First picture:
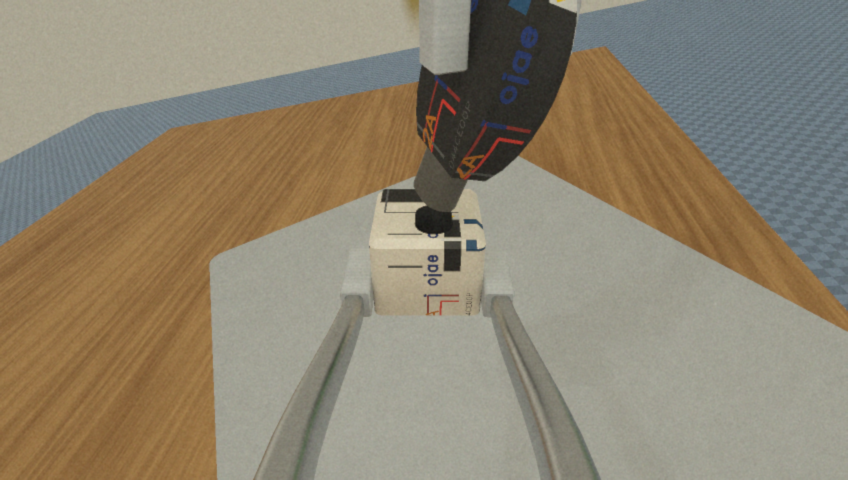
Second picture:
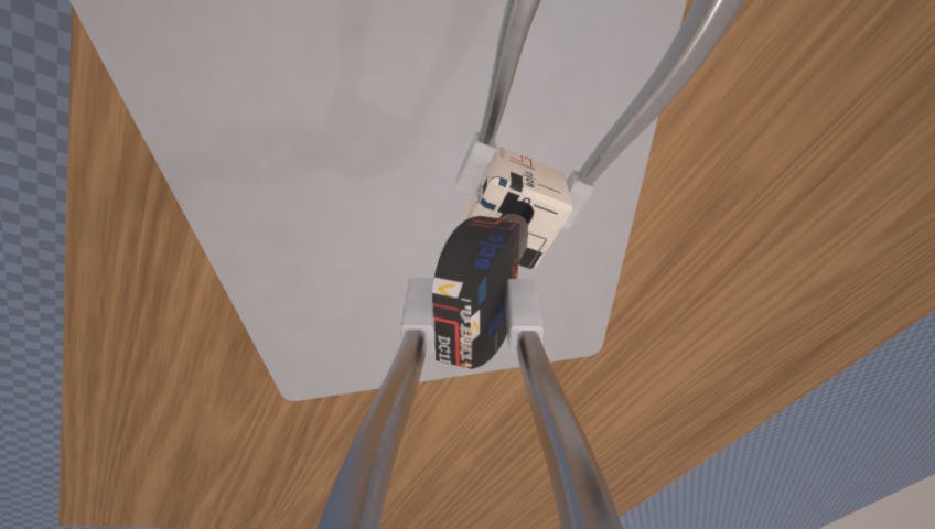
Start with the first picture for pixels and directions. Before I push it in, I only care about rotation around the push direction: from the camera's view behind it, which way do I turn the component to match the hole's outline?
Clockwise
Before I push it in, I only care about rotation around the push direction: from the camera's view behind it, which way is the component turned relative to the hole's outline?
Counterclockwise
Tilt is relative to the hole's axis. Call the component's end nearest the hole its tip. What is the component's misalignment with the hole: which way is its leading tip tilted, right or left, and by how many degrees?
Left, 20 degrees
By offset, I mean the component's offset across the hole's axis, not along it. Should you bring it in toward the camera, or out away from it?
In toward the camera
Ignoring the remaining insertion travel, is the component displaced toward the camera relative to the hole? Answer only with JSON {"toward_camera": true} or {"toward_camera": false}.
{"toward_camera": false}
